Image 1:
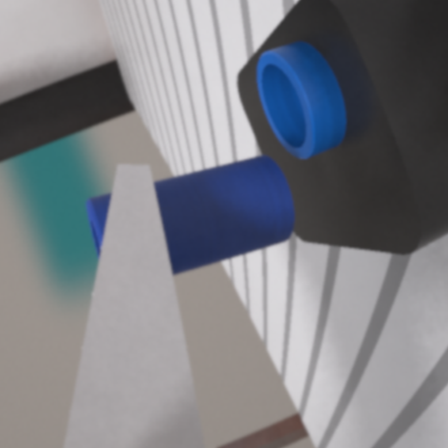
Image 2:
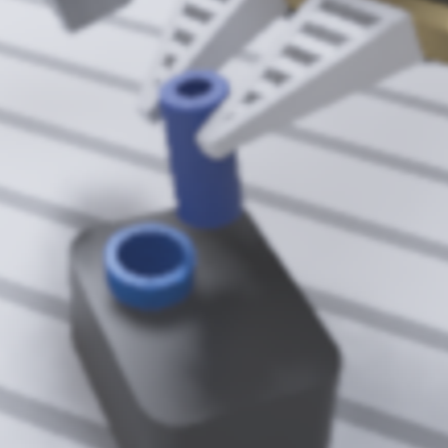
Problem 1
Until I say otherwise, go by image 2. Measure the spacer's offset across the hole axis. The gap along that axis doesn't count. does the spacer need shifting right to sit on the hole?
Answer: no
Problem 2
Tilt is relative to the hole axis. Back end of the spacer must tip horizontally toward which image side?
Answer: Right
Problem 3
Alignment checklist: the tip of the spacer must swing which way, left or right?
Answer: left
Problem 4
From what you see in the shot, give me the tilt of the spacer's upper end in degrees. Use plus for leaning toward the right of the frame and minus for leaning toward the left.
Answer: -9°
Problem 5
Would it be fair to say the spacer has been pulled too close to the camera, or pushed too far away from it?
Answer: pushed
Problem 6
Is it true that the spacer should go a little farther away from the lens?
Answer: No
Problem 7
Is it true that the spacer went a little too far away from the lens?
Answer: Yes
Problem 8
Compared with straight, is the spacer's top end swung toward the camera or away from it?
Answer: The top end is swung away from the camera.
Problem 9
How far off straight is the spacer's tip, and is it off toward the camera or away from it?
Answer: 4°, toward the camera
